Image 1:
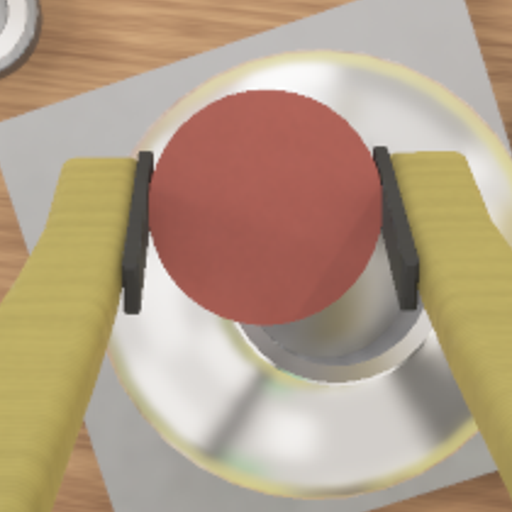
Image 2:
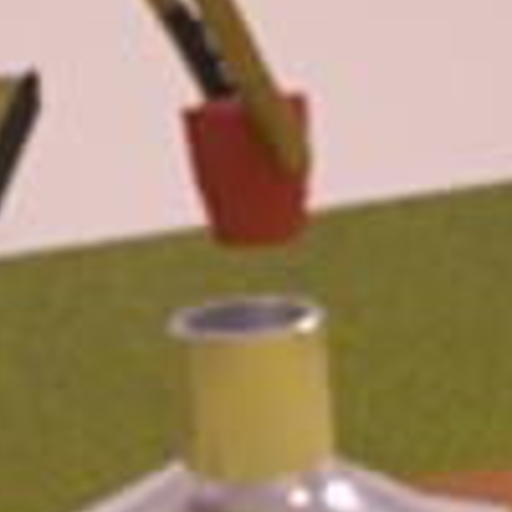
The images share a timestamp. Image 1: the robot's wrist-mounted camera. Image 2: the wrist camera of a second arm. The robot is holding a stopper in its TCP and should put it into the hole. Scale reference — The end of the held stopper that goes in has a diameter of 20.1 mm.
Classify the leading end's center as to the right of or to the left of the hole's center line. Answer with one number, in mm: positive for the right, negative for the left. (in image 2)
3.7
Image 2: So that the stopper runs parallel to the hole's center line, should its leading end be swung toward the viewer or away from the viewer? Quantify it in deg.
0°
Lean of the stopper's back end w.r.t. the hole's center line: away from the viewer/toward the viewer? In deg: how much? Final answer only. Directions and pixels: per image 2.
0°
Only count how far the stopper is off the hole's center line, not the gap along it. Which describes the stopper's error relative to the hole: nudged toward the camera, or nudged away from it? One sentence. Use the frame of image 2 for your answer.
It's nudged away from the camera.
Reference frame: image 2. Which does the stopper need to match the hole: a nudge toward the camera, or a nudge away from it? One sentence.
It needs a nudge toward the camera.
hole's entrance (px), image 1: [337, 272]
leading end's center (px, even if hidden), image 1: [260, 212]
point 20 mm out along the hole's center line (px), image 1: [350, 270]
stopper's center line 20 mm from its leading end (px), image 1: [264, 208]
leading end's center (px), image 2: [260, 238]
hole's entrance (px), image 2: [245, 316]
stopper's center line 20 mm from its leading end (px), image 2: [245, 120]
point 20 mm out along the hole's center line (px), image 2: [233, 196]
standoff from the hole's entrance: 10.8 mm
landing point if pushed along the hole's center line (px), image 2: [265, 300]
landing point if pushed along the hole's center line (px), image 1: [258, 217]
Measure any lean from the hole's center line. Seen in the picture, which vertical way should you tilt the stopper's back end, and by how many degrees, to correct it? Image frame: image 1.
Up, 2°
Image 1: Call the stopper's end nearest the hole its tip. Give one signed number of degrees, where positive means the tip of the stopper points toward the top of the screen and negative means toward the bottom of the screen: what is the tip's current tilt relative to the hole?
2
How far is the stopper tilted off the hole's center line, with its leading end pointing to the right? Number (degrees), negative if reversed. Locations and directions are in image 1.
0
